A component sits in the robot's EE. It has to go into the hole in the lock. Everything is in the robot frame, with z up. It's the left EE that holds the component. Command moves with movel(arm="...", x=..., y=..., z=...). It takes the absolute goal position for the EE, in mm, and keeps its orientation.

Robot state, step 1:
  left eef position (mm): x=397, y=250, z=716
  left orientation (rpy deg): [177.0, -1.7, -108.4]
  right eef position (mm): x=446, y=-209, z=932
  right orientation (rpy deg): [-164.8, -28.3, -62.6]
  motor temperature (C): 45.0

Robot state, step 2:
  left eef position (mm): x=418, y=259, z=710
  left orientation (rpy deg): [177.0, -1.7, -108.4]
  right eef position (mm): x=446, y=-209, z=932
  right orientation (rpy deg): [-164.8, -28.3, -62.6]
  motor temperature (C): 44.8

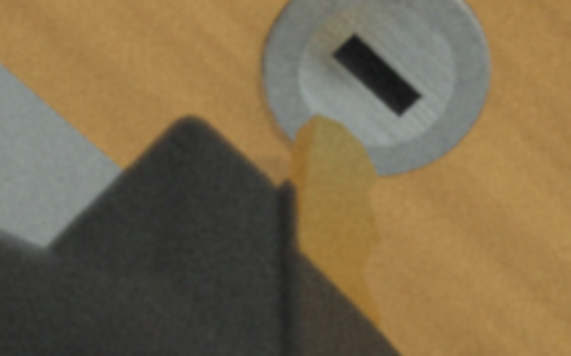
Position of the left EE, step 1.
x=397, y=250, z=716

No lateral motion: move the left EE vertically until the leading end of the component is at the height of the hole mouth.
movel(arm="left", x=418, y=259, z=703)

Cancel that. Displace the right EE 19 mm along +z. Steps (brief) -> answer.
Now at x=446, y=-209, z=932
Move by x=0, y=0, z=19
x: 446 + 0 = 446
y: -209 + 0 = -209
z: 932 + 19 = 951
Final answer: movel(arm="right", x=446, y=-209, z=951)
